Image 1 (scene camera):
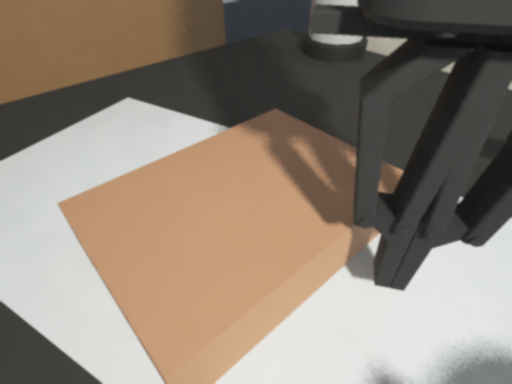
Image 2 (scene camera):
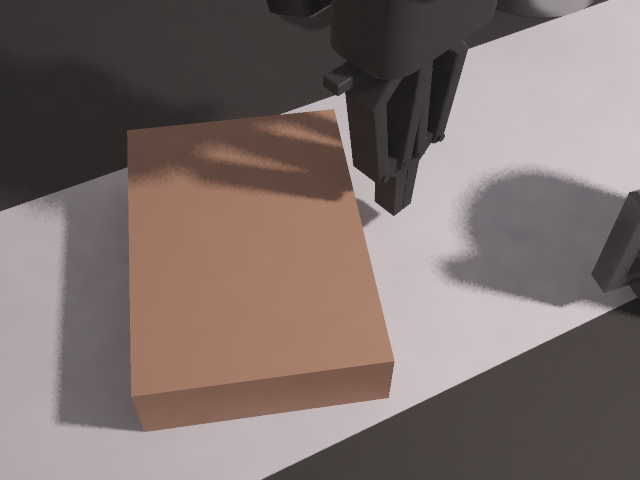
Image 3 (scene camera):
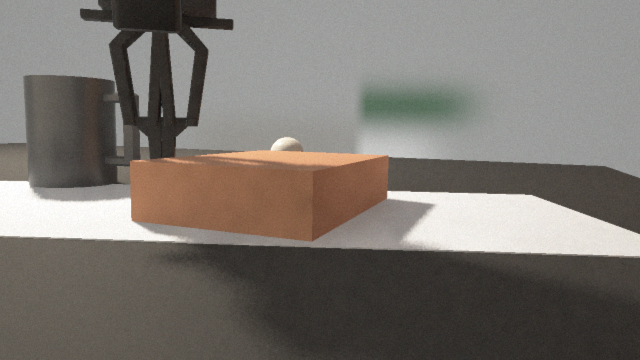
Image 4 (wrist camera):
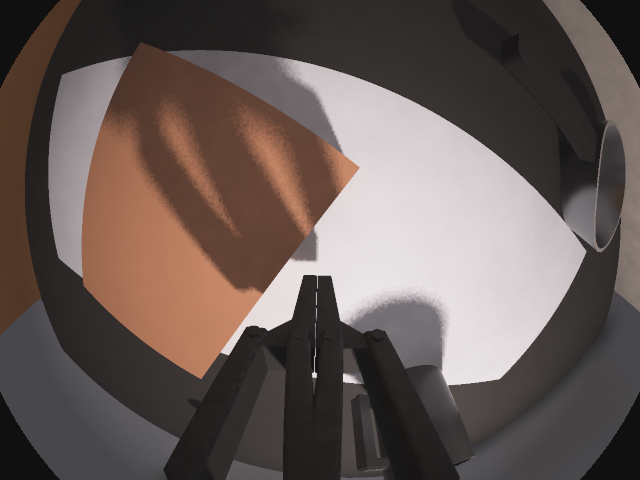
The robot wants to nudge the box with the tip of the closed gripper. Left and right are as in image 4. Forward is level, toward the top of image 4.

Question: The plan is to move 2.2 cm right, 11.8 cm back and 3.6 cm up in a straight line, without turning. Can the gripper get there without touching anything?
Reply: No.
